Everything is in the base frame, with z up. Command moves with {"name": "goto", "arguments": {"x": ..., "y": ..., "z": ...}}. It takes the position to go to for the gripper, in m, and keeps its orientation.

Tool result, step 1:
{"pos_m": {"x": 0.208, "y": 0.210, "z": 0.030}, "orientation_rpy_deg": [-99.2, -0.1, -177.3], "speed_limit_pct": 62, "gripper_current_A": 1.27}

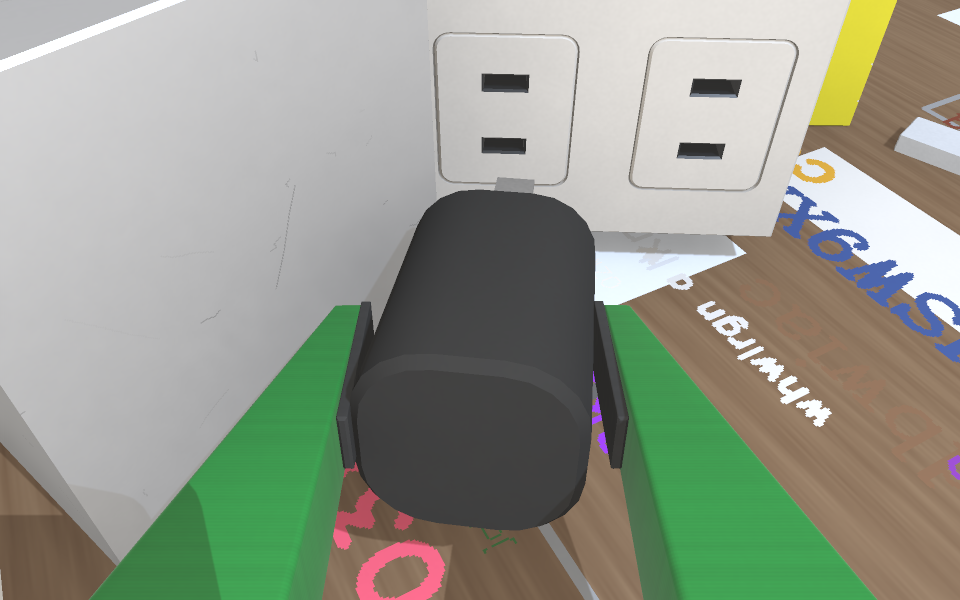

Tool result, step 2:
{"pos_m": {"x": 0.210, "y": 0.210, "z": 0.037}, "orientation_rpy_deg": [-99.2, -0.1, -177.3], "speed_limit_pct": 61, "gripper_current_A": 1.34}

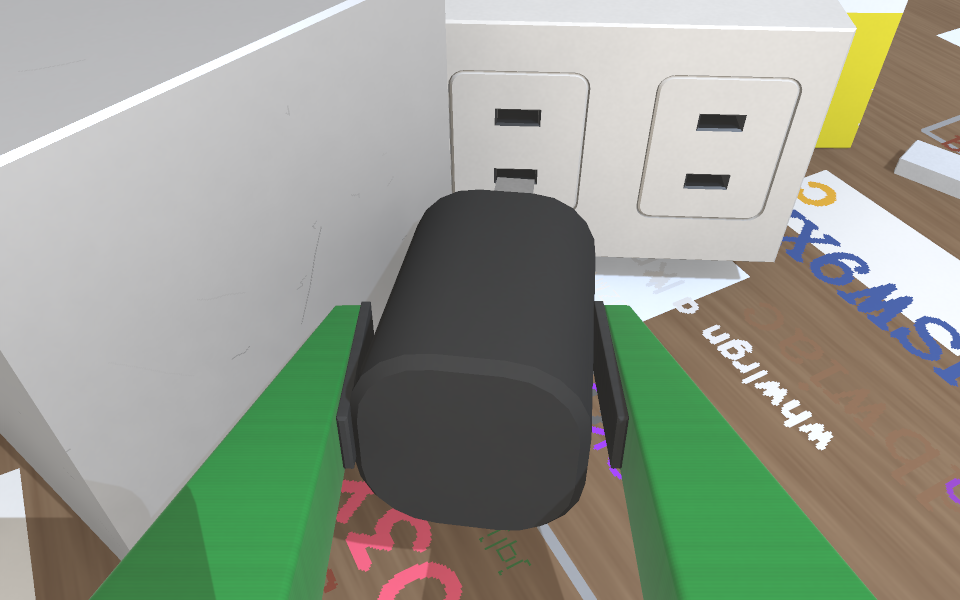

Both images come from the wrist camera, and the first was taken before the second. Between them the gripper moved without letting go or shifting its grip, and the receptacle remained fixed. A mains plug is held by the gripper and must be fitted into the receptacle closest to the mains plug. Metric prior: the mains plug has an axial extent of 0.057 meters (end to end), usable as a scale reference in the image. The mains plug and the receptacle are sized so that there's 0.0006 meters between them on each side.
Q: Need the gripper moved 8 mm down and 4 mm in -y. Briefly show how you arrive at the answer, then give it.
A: Now at {"x": 0.210, "y": 0.210, "z": 0.037}
Move by {"x": 0.000, "y": -0.004, "z": -0.008}
x: 0.210 + 0.000 = 0.210
y: 0.210 - 0.004 = 0.206
z: 0.037 - 0.008 = 0.029
Answer: {"name": "goto", "arguments": {"x": 0.210, "y": 0.206, "z": 0.029}}
